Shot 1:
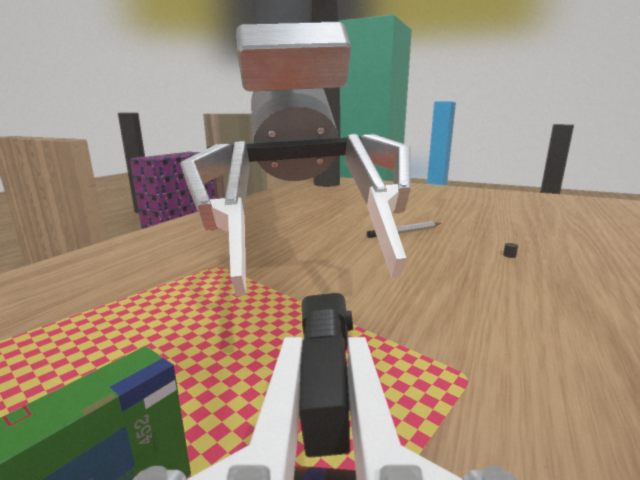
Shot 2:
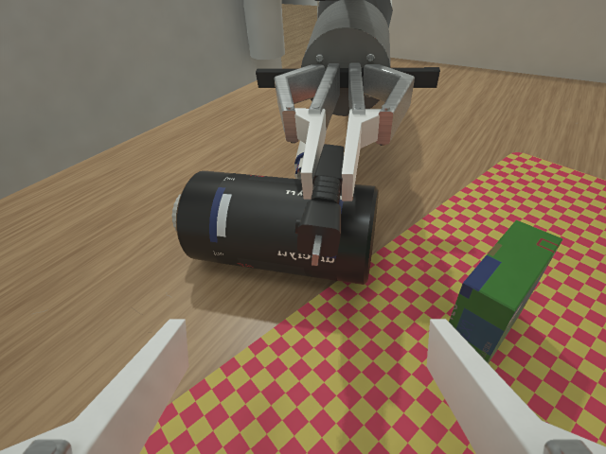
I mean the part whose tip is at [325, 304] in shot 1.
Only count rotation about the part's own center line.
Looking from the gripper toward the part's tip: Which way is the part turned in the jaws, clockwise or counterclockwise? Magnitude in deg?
Counterclockwise, 7°

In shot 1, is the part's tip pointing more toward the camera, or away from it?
Away

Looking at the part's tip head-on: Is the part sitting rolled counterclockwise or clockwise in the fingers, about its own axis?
Clockwise
